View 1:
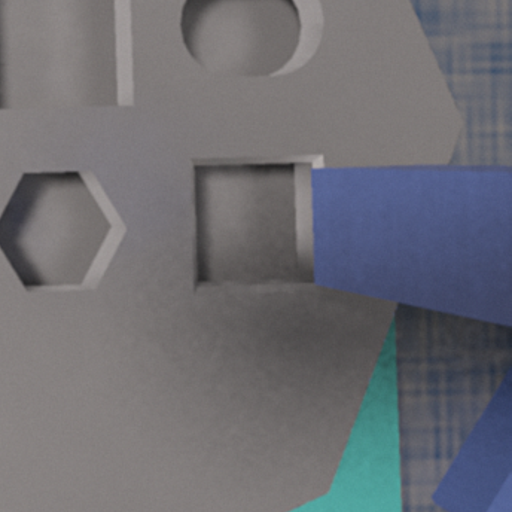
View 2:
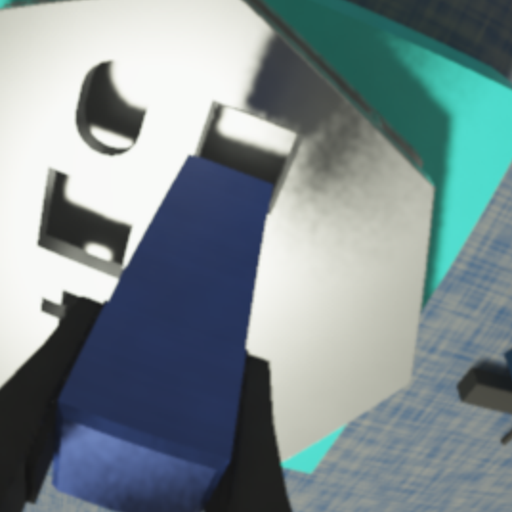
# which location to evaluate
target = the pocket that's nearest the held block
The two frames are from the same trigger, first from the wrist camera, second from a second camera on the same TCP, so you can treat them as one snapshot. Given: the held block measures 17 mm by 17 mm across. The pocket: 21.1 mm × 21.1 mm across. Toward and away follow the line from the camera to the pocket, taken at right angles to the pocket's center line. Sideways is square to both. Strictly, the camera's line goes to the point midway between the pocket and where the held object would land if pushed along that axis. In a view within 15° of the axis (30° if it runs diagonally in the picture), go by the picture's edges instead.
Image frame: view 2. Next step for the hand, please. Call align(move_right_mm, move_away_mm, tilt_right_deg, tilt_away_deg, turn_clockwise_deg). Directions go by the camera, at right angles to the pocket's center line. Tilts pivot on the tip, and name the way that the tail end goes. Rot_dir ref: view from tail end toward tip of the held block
align(1.8, 1.5, 0, 0, 0)
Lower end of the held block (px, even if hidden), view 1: (365, 223)
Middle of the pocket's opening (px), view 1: (258, 224)
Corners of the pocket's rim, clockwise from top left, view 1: (196, 165), (316, 161), (320, 283), (200, 287)
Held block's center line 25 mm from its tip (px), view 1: (489, 236)
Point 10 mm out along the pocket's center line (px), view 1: (290, 228)
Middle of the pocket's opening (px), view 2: (242, 159)
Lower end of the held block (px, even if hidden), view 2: (217, 203)
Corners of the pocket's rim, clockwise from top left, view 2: (215, 105), (298, 136), (268, 210), (189, 181)
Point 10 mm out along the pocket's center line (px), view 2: (236, 176)
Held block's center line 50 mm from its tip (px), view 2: (153, 397)
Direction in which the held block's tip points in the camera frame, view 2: [-0.02, -0.41, 0.91]
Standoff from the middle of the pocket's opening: 27.7 mm
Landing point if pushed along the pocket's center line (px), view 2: (237, 151)
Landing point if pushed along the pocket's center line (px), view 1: (266, 213)
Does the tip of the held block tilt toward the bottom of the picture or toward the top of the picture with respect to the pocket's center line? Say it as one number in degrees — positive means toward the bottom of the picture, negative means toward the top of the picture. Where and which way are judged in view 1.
0
